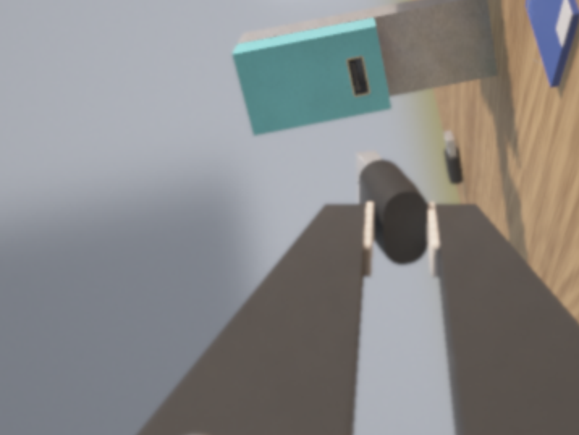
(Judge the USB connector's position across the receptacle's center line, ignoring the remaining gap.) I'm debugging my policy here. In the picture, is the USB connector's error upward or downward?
Downward
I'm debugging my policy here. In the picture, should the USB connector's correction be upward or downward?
Upward
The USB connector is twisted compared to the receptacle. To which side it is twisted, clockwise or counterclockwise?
Clockwise
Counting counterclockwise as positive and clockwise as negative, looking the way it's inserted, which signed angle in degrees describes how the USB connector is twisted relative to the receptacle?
-10°
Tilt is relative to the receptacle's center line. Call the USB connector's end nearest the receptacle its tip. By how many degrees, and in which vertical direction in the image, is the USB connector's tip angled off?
4° down
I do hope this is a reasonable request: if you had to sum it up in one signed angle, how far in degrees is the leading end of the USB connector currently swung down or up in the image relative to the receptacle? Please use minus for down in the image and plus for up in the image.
-4°
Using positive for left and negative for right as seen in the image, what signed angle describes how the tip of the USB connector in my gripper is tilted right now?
11°
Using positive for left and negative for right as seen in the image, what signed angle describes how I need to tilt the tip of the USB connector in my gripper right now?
-11°
